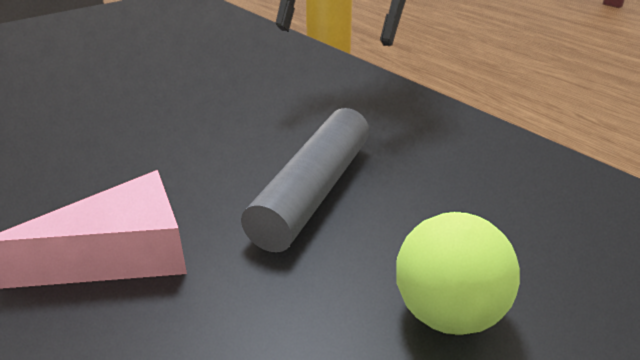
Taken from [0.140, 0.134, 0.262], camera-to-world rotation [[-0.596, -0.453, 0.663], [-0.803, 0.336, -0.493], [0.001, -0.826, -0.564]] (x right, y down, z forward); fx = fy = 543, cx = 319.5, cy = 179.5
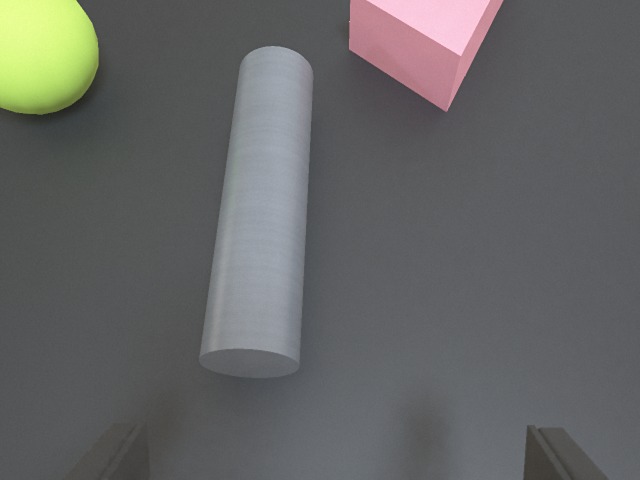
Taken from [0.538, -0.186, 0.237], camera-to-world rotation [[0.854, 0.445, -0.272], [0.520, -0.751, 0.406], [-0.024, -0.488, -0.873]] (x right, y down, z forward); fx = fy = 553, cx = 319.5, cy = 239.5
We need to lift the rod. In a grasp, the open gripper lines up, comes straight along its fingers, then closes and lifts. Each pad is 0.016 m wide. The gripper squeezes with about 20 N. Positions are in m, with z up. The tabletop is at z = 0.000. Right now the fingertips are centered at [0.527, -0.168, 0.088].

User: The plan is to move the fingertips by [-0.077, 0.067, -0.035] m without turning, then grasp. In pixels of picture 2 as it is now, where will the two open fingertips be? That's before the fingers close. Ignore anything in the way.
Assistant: [134, 205] and [374, 205]

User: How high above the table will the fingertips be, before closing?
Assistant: 0.053 m

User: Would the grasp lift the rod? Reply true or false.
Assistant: false
